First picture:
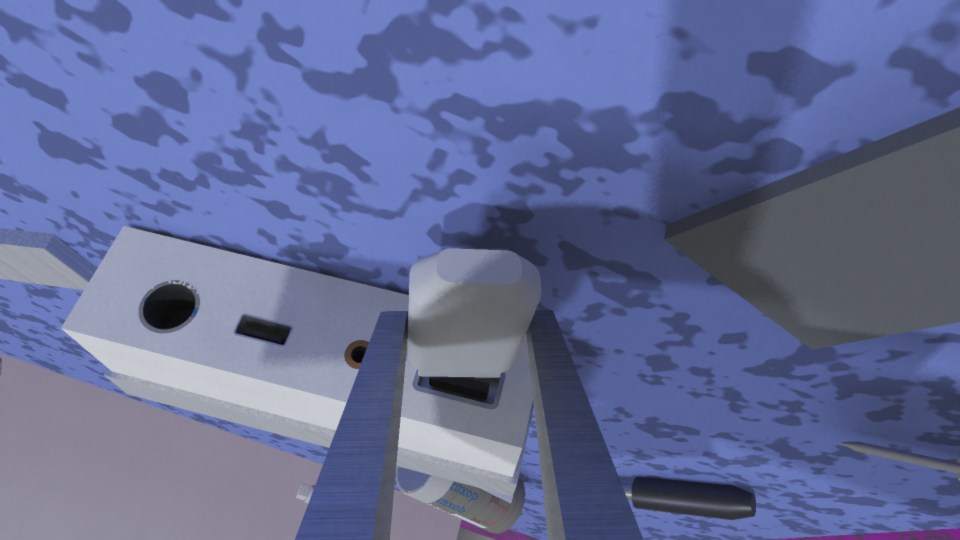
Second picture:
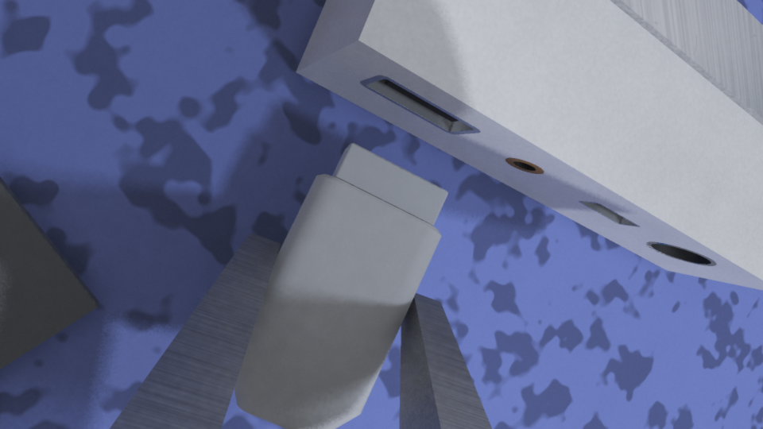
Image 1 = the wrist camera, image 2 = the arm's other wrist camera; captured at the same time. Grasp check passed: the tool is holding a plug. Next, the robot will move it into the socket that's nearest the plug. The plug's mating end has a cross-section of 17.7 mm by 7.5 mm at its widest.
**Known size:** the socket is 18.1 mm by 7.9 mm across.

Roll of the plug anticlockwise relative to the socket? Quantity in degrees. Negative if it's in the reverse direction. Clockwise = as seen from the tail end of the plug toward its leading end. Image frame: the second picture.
15
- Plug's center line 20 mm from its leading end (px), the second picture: (343, 280)
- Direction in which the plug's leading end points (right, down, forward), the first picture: [-0.10, 0.47, 0.88]
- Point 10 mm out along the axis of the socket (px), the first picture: (459, 363)
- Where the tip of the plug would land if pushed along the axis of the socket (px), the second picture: (421, 107)
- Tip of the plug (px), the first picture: (459, 360)
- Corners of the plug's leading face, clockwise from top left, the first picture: (419, 343), (498, 345), (499, 378), (418, 376)
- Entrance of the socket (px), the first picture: (459, 379)
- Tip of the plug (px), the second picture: (396, 169)
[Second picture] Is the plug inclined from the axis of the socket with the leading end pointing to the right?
Yes
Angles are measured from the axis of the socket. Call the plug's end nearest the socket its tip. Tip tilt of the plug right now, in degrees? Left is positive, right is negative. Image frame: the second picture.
-3°
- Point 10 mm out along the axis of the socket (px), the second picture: (398, 162)
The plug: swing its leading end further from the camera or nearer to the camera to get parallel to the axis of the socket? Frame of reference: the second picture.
Nearer
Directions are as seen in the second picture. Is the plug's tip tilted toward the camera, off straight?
No.
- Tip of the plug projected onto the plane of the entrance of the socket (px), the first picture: (458, 379)
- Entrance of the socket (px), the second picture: (420, 107)
